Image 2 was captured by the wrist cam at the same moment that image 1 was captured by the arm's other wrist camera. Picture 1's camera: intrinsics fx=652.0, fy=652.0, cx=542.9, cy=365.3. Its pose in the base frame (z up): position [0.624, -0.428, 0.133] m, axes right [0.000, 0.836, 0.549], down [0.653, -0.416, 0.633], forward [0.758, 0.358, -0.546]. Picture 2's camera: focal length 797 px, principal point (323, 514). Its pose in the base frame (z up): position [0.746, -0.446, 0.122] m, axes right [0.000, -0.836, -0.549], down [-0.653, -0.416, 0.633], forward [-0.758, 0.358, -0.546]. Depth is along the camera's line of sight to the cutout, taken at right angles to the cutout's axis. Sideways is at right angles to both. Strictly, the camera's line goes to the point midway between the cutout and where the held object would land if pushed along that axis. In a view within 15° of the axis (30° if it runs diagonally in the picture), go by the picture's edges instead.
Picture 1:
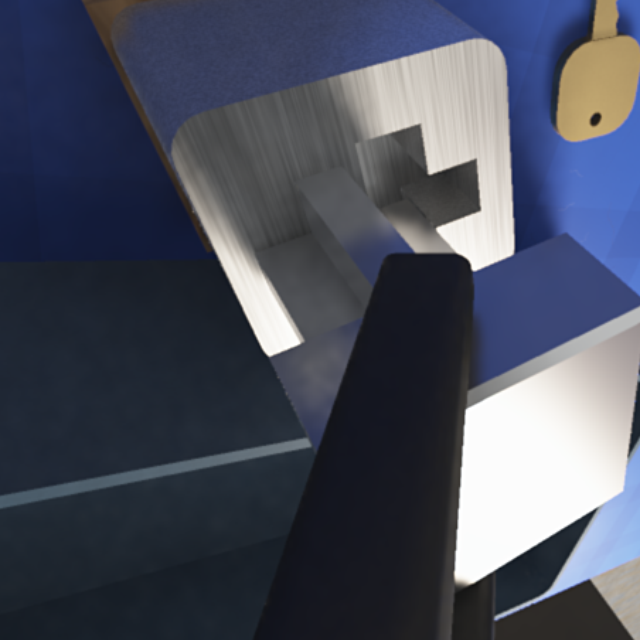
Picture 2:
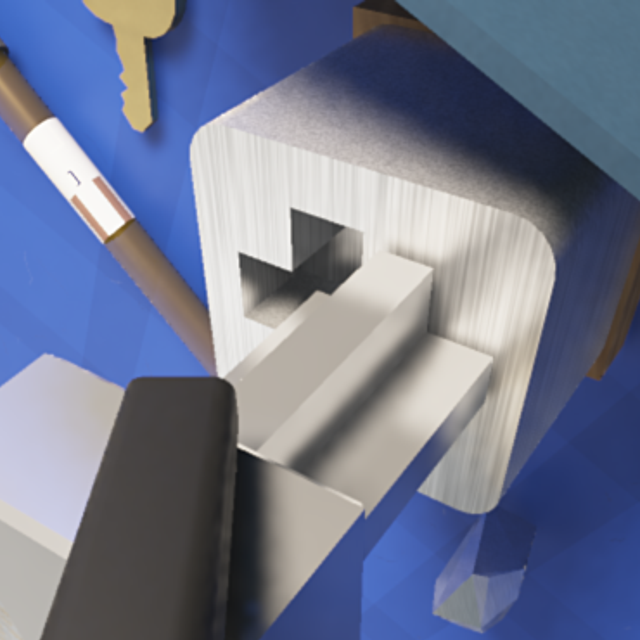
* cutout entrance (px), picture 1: (404, 212)
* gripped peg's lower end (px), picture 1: (339, 243)
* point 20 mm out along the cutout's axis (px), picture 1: (465, 284)
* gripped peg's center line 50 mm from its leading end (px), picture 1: (511, 476)
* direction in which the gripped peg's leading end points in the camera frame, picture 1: [-0.55, -0.61, 0.57]
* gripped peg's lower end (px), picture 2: (399, 345)
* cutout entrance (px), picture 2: (325, 318)
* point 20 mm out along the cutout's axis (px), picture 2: (229, 406)
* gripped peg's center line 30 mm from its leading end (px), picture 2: (252, 505)
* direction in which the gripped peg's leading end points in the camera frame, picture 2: [0.55, -0.65, 0.52]
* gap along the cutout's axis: 0.6 mm
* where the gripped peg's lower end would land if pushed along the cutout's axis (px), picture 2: (402, 343)
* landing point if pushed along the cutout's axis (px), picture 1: (338, 241)
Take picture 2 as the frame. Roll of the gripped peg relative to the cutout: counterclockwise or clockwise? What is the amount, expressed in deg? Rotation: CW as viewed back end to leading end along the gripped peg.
0°
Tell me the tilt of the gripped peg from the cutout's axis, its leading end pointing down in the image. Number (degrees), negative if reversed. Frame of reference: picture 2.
-1
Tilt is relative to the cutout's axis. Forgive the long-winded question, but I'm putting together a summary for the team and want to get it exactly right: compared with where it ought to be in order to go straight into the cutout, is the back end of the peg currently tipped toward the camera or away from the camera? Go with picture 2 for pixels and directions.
Away
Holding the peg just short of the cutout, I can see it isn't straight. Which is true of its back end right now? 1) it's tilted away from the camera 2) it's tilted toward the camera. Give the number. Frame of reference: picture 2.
1
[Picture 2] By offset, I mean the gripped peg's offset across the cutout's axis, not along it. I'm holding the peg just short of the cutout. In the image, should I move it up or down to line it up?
up
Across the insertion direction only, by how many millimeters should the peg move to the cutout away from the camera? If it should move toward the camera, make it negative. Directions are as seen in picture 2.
+6.9 mm
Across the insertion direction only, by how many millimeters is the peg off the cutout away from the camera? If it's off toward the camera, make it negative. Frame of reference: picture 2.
-6.9 mm
